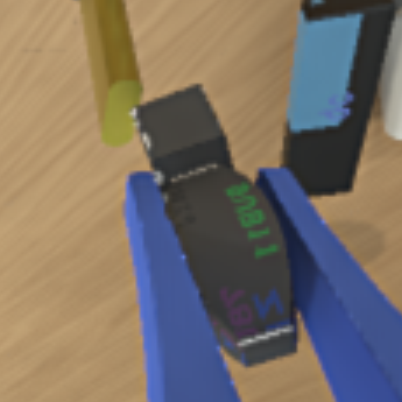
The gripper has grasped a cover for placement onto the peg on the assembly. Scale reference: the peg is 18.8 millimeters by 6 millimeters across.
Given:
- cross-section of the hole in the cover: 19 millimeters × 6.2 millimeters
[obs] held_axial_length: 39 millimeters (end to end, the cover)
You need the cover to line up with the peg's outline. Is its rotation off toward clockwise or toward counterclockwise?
It's off toward counterclockwise.

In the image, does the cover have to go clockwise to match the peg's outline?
Yes.

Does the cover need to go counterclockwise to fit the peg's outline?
No

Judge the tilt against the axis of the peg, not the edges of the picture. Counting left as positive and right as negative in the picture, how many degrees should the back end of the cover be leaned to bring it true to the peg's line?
8°

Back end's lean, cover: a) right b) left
a

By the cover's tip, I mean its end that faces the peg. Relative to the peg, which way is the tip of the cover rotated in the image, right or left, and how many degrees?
Left, 8 degrees

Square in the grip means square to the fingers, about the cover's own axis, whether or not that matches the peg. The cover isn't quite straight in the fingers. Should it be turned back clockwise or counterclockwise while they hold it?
It should be turned back clockwise, 20 degrees.

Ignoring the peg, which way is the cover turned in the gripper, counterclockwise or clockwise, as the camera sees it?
It's turned counterclockwise in the gripper.

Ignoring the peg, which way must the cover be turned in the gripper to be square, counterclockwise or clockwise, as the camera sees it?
It must be turned clockwise in the gripper.

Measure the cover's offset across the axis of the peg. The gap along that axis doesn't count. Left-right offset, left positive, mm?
-8.7 mm

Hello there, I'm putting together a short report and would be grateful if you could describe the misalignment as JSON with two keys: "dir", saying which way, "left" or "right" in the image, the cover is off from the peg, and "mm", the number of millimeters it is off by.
{"dir": "right", "mm": 8.7}

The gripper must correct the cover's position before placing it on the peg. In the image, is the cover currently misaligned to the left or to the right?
To the right
